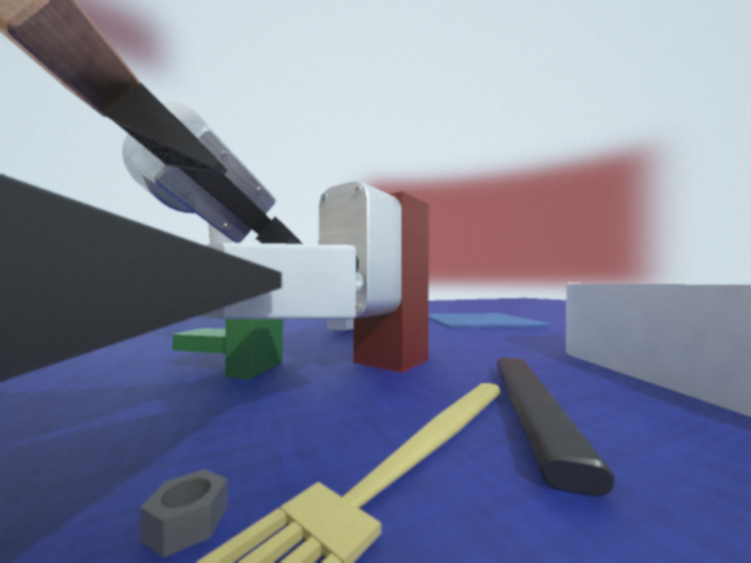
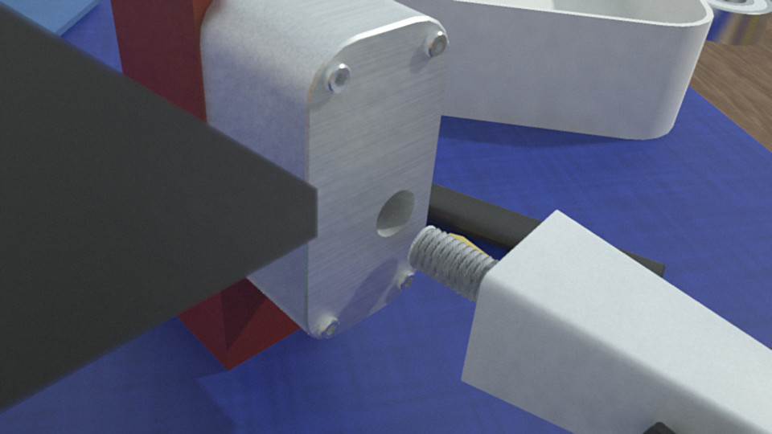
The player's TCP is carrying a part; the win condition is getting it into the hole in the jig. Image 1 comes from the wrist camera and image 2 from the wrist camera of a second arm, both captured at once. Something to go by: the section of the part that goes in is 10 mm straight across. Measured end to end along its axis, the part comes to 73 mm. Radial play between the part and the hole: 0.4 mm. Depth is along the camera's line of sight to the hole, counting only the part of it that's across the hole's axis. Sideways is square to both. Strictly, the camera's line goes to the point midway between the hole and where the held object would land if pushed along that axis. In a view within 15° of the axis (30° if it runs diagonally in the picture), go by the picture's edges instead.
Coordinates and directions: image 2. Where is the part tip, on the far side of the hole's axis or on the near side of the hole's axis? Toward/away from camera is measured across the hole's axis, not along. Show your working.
Image 2: tip at [421, 245], hole at [395, 213]
Image 1: tip at [354, 282], hole at [350, 264]
Let g be the gap along the axis, d the offset away from image 2's camera, and s the offset downward in image 2
s ≈ 2.4 mm
In image 2 it looks 8.3 mm out along the axis: 0.84 g + 0.54 d - 0.01 s = 8.3
In image 1 it looks -2.4 mm out along the axis: 0.64 g - 0.58 d + 0.5 s = -2.4
Solving: g = 3.5 mm, d = 10.0 mm
Answer: far side
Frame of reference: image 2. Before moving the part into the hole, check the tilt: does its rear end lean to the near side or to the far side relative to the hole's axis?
far side
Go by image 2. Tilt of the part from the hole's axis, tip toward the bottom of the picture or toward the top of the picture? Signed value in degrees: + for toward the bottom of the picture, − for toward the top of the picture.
5
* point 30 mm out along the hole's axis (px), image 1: [302, 260]
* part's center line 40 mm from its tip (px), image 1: [293, 282]
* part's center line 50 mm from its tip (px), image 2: [646, 371]
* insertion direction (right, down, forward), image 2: [-0.69, -0.48, 0.54]
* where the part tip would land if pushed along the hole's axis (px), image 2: [409, 237]
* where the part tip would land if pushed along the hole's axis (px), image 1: [359, 282]
